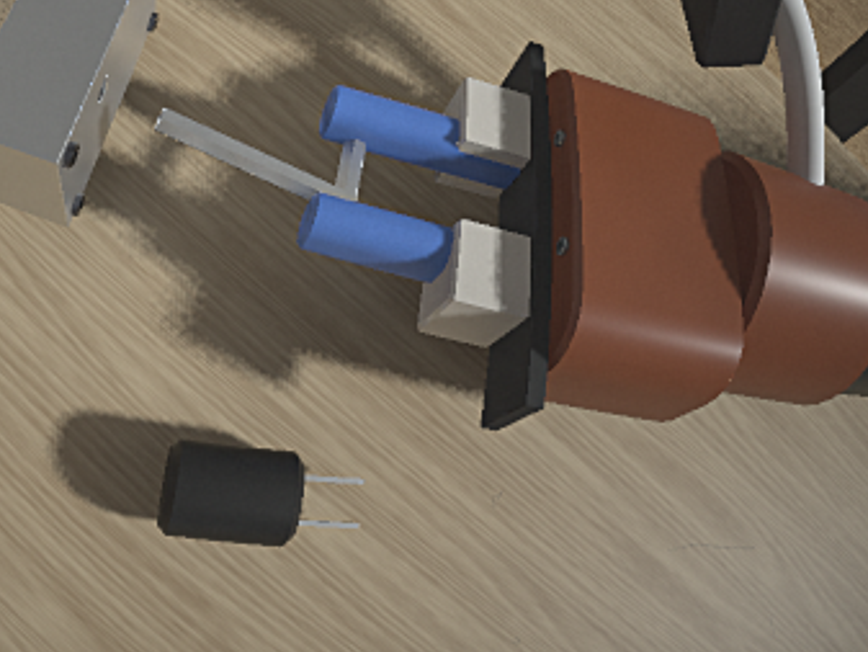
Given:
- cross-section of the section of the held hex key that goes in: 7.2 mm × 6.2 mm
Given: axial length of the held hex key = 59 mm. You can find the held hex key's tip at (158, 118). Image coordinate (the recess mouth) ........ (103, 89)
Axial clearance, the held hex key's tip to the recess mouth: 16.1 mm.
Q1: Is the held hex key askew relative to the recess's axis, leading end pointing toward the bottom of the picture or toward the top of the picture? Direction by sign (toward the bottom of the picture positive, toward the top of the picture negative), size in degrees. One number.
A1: -7.0
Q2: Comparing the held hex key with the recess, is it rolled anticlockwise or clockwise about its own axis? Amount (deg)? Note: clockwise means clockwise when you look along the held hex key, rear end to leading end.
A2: Hard to tell from this view: somewhere between 33.0° clockwise and 11.0° anticlockwise. A closer look or another angle would help.
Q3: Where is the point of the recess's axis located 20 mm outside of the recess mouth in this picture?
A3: (175, 112)
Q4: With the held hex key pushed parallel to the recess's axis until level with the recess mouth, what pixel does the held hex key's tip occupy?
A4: (100, 99)
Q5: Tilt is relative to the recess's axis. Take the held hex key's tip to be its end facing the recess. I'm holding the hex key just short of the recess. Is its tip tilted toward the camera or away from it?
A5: Toward the camera.
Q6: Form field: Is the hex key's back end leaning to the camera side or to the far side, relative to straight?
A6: The back end leans 10.4° to the far side.
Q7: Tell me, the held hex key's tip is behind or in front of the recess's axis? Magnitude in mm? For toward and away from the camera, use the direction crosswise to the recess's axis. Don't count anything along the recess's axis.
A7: Unclear from this view: somewhere between 5.0 mm in front and 10.0 mm behind. I'd look again from closer, or from another side.
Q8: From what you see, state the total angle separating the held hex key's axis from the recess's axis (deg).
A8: 12.5°
